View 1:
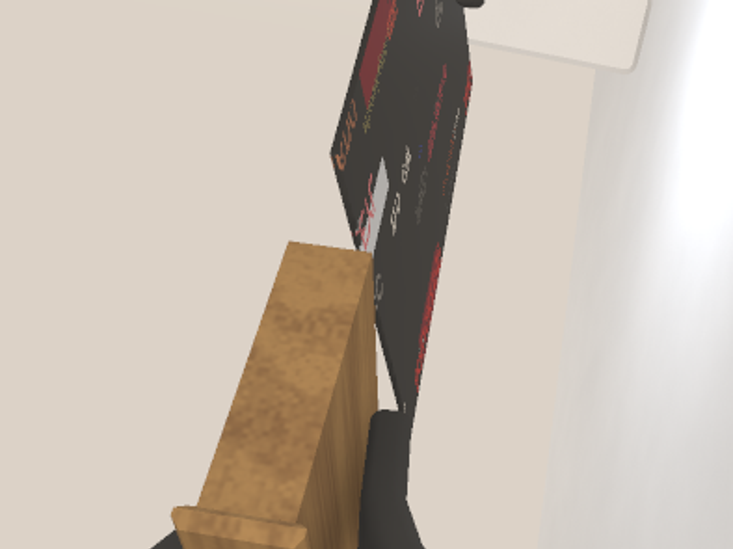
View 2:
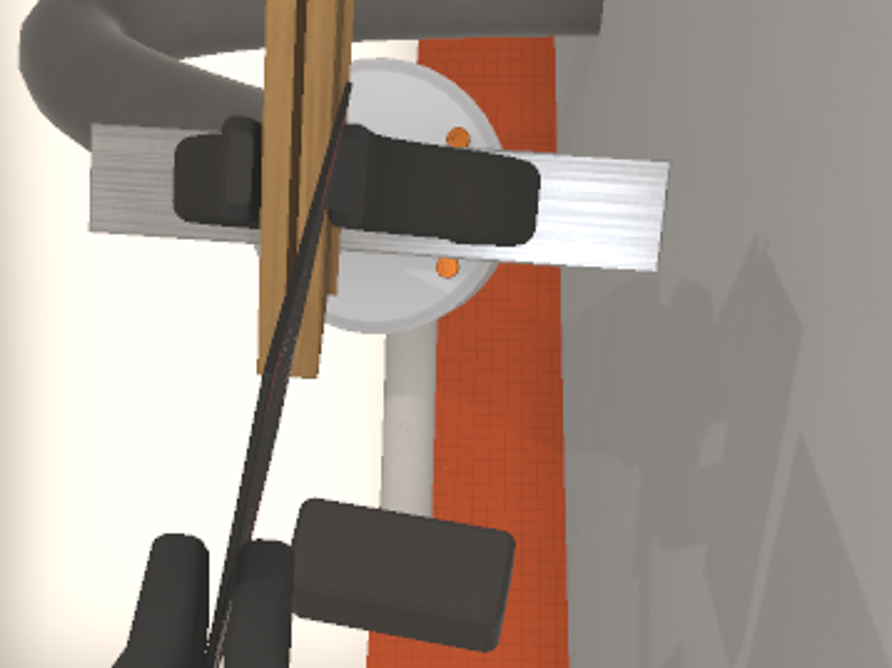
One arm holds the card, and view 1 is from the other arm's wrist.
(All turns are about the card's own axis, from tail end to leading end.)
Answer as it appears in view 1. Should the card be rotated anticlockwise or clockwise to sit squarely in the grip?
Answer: Clockwise
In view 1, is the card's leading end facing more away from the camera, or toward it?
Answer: Toward
